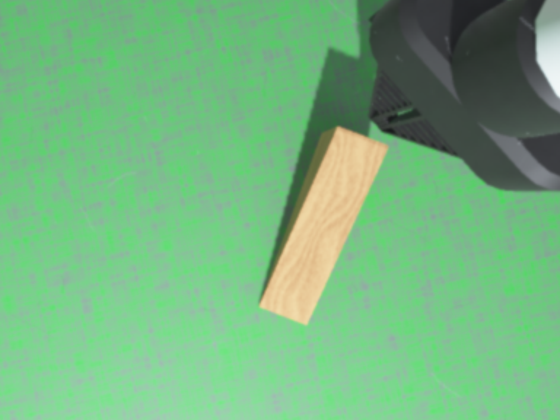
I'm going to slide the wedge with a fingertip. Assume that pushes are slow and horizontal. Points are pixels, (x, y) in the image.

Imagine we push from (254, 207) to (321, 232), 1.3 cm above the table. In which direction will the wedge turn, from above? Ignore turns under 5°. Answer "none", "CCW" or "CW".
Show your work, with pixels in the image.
In the image, it goes mostly right.
The center of mass is at (327, 202).
The push's line passes below the center of mass.
Pushing right, below the center of mass, turns it counterclockwise.
Answer: CCW
